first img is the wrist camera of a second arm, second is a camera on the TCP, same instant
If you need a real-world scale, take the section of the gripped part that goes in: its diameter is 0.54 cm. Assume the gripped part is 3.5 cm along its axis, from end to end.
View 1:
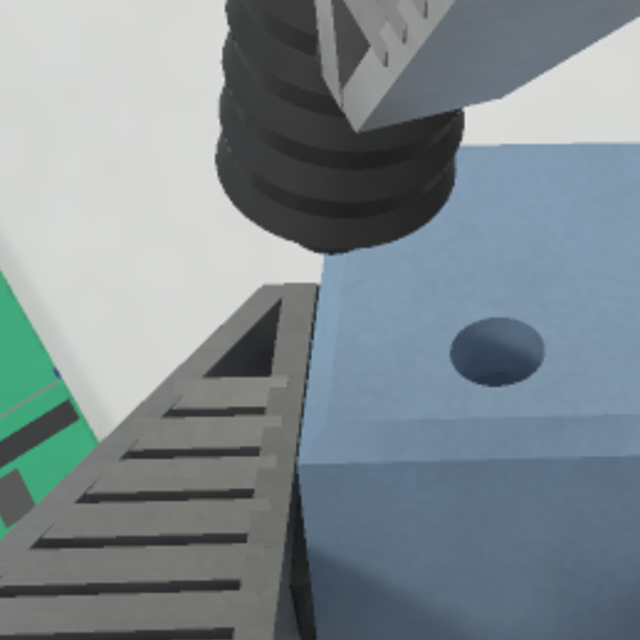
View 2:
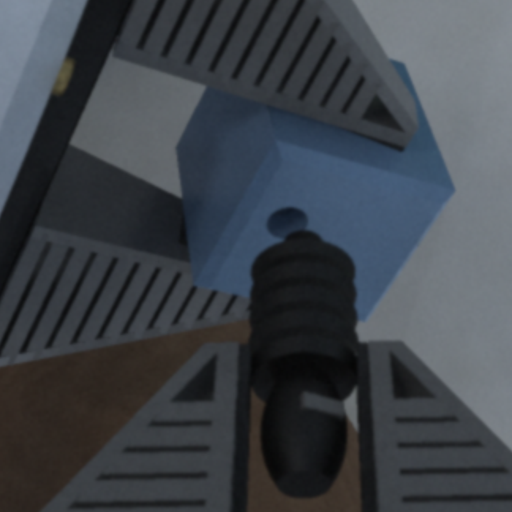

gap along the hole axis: 15.5 mm
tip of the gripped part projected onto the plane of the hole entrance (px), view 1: (346, 410)
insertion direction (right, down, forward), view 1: [-0.02, 0.84, 0.54]
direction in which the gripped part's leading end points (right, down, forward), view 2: [-0.04, -0.70, 0.71]
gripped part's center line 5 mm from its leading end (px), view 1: (337, 160)
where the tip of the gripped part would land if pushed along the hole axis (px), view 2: (285, 168)
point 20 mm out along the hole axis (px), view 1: (490, 106)

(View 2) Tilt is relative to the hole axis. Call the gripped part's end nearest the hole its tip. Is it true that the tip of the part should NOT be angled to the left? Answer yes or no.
no

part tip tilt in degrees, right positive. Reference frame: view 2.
10

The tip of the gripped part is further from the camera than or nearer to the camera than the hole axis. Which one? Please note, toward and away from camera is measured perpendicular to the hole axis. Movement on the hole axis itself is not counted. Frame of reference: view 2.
nearer

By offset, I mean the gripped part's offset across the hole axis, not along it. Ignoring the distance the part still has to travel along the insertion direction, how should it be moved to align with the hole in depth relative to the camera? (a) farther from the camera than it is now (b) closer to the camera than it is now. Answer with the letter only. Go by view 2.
a
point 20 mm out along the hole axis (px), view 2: (310, 323)
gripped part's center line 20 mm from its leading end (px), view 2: (303, 370)
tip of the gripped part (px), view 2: (303, 242)
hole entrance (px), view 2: (287, 223)
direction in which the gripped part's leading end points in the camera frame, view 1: [-0.18, 0.77, 0.61]

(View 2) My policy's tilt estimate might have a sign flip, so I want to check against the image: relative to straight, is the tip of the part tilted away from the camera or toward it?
The tip is tilted toward the camera.

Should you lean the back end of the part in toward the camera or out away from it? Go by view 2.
toward
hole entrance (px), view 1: (497, 351)
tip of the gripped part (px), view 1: (329, 221)

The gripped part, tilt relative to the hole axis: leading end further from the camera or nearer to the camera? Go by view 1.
further

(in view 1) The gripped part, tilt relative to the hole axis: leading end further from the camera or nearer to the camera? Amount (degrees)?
6° further
